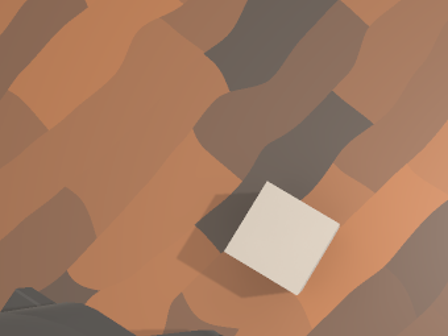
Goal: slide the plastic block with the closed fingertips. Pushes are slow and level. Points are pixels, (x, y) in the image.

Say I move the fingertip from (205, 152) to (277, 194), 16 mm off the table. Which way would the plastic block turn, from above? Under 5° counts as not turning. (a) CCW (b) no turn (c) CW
c
